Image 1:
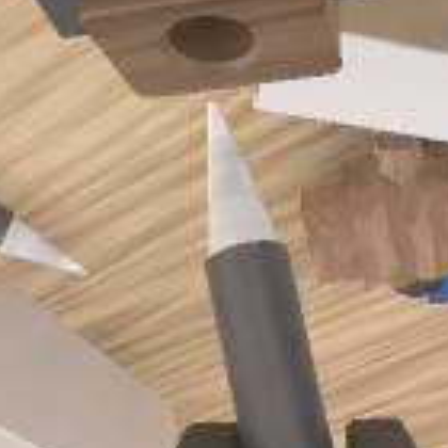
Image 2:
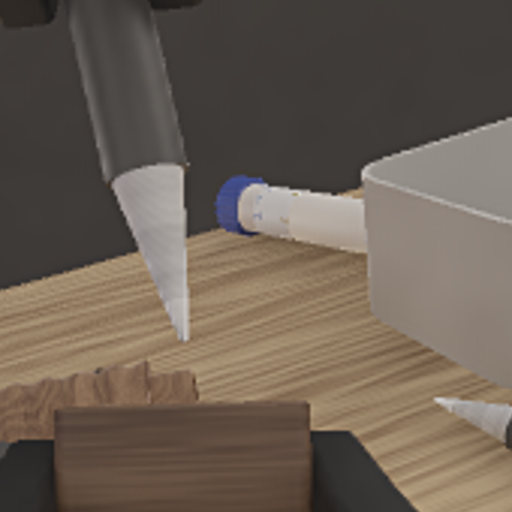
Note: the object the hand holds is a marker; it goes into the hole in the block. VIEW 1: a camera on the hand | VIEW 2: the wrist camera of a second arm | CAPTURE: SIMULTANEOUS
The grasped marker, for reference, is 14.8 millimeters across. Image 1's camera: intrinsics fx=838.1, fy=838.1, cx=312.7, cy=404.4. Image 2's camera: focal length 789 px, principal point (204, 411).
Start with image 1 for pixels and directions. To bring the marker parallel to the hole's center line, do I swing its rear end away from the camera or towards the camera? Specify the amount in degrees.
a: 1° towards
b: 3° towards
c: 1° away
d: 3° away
d

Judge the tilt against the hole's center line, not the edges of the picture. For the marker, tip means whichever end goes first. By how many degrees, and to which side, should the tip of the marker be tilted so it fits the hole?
11° to the right

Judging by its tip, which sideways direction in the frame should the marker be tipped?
Right
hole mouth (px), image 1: (212, 46)
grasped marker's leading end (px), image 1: (212, 104)
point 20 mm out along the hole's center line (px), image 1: (213, 153)
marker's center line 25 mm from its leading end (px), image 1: (241, 235)
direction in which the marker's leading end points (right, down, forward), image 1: [-0.22, -0.96, 0.17]
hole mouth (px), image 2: (186, 403)
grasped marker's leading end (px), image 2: (184, 341)
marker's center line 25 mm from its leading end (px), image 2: (152, 201)
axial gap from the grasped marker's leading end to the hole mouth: 10.9 mm
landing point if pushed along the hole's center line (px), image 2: (186, 403)
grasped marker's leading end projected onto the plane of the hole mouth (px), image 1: (211, 46)
